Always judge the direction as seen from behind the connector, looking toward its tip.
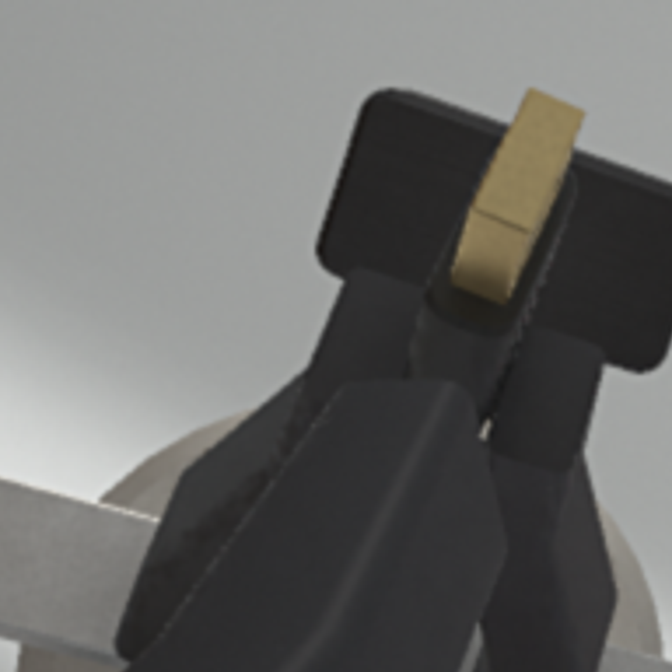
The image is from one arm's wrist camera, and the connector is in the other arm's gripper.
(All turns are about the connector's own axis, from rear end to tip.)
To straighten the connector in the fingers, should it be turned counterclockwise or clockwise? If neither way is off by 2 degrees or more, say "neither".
Clockwise
